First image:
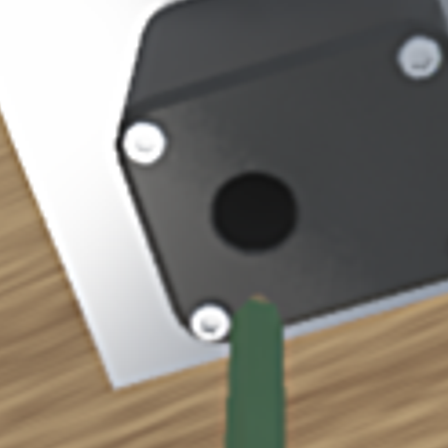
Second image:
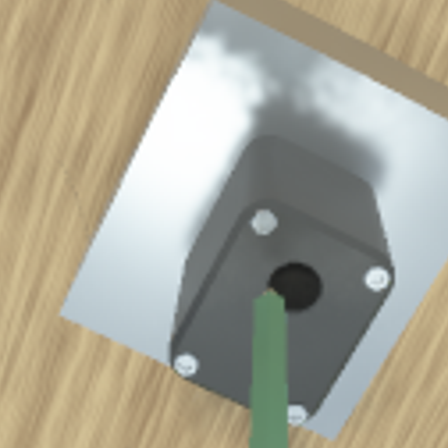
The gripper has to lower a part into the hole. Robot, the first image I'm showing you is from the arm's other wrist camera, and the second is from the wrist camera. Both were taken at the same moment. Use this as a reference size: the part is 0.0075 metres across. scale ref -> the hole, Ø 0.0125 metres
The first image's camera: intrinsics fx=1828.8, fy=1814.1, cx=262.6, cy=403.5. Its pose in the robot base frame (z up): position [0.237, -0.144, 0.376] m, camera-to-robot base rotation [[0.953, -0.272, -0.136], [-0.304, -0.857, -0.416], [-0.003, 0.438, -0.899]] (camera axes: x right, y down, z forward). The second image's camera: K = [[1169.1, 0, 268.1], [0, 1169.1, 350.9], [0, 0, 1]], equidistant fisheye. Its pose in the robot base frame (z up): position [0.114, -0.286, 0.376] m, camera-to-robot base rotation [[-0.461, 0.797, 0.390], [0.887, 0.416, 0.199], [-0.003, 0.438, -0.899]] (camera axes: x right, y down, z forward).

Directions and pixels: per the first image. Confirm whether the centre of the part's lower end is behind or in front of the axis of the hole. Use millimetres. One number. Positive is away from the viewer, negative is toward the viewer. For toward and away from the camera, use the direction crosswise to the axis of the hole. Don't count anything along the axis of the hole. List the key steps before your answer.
The first image: leading end at [257, 295], hole at [254, 213]
The second image: leading end at [270, 289], hole at [294, 288]
Let g be the gap along the axis, d the offset away from the first image's camera, and s the offset to the right in the first image
s ≈ 0.6 mm
In the first image it looks 11.7 mm out along the axis: 0.34 g + 0.94 d = 11.7
In the second image it looks 0.0 mm out along the axis: 0.39 g - 0.7 d + 0.6 s = 0.0
Solving: g = 13.0 mm, d = 7.7 mm
Answer: 7.7
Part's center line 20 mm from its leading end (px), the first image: [256, 353]
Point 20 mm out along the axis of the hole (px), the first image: [253, 263]
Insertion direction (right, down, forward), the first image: [0.00, -0.44, 0.90]
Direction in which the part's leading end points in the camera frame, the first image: [0.00, -0.44, 0.90]
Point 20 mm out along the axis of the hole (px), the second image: [296, 323]
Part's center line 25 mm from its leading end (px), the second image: [269, 337]
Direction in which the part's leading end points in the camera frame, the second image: [0.00, -0.44, 0.90]
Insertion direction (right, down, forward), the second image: [0.00, -0.44, 0.90]
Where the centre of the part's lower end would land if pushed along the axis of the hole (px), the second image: [270, 268]
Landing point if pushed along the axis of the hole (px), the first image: [258, 262]
